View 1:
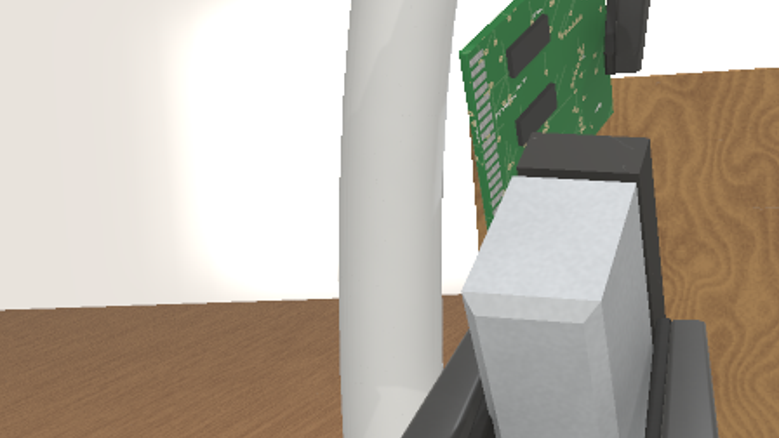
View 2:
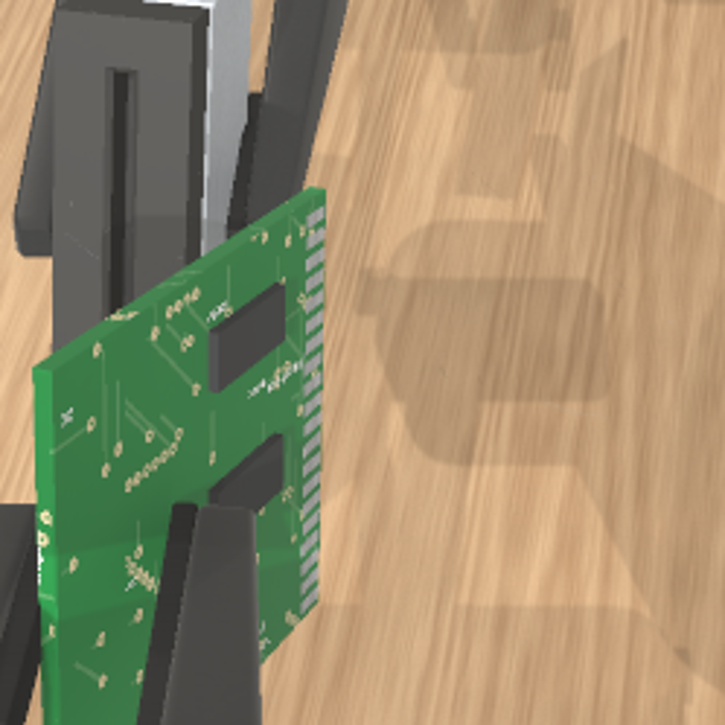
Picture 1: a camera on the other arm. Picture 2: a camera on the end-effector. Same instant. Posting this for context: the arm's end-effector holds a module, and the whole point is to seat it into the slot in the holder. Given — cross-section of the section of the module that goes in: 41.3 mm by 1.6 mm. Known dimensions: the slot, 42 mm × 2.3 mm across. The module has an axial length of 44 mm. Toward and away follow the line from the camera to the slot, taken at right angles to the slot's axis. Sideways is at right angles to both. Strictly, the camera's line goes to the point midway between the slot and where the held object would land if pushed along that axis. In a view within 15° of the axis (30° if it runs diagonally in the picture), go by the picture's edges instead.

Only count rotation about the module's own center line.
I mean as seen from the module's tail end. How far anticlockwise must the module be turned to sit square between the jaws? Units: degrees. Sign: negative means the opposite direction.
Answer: 0.4

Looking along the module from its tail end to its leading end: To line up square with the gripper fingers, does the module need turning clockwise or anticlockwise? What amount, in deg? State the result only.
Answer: Anticlockwise, 0.4 degrees

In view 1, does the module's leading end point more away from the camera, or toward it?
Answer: Toward
